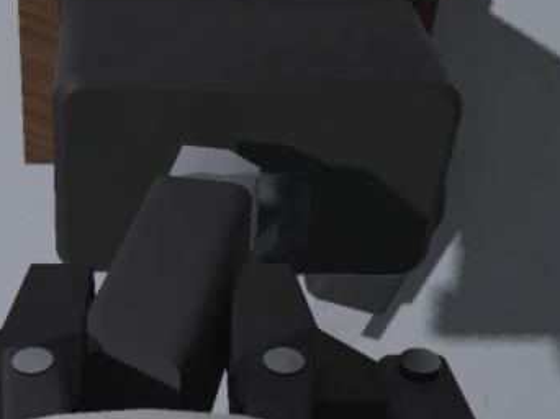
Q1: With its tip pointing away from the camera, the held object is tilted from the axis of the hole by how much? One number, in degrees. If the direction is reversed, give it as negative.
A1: +5

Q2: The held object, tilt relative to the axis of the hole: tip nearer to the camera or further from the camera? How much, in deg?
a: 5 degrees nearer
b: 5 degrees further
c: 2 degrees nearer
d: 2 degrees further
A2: b

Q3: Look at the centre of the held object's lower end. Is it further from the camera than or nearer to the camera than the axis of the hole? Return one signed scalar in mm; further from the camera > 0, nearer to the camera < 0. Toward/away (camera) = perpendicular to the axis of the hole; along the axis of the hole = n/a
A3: -14.6

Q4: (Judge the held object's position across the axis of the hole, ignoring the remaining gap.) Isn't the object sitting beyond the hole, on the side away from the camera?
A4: No
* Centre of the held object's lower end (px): (220, 195)
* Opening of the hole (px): (272, 216)
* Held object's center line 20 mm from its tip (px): (192, 264)
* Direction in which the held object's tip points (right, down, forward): [0.23, -0.60, 0.77]
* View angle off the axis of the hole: 34 degrees
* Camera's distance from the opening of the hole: 19.0 cm
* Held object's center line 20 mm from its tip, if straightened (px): (231, 270)
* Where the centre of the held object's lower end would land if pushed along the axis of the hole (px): (214, 153)
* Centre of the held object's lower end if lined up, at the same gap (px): (282, 259)
